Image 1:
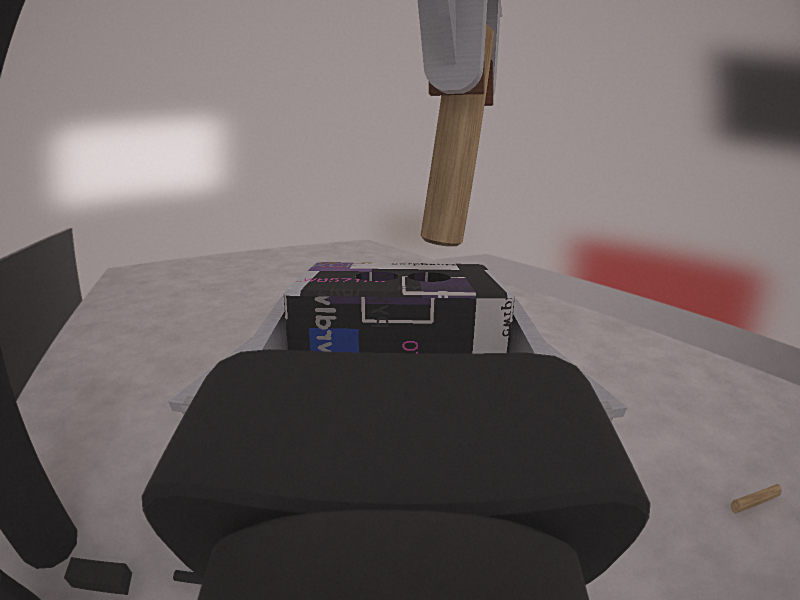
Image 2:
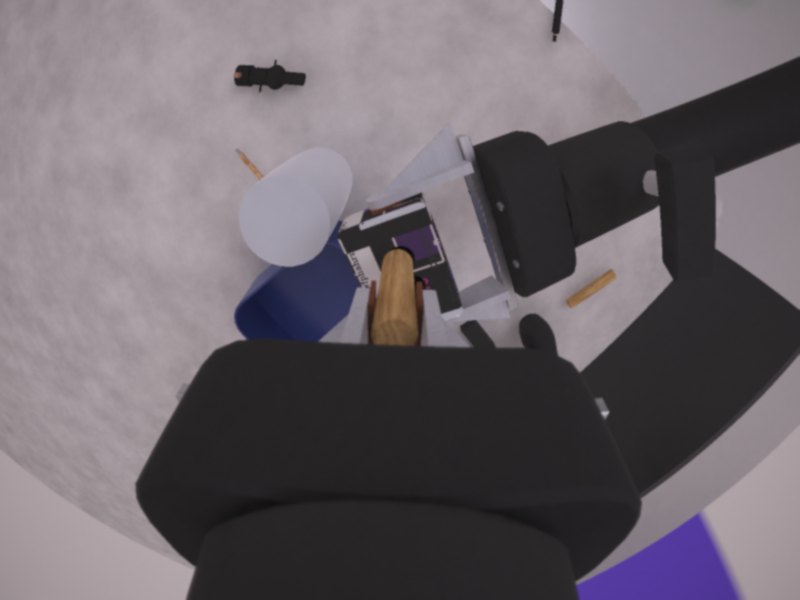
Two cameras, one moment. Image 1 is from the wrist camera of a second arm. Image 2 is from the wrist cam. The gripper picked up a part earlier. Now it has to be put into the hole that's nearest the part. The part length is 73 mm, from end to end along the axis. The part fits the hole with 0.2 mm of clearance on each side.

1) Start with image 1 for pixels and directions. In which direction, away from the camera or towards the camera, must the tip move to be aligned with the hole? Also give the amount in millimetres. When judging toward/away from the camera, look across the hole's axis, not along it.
0.5 mm towards

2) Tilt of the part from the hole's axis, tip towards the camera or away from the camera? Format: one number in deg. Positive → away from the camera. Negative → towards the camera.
2.4

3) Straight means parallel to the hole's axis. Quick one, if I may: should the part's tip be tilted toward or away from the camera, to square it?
Toward

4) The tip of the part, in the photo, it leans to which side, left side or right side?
left

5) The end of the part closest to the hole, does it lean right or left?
It leans left.
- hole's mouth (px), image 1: [429, 276]
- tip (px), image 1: [440, 242]
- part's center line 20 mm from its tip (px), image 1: [450, 181]
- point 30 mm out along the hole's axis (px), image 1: [431, 185]
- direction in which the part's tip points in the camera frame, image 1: [-0.14, 0.94, 0.30]
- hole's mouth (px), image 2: [400, 259]
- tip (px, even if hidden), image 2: [397, 262]
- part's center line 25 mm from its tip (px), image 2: [396, 280]
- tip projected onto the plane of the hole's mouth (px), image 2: [398, 253]
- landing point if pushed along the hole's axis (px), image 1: [439, 276]
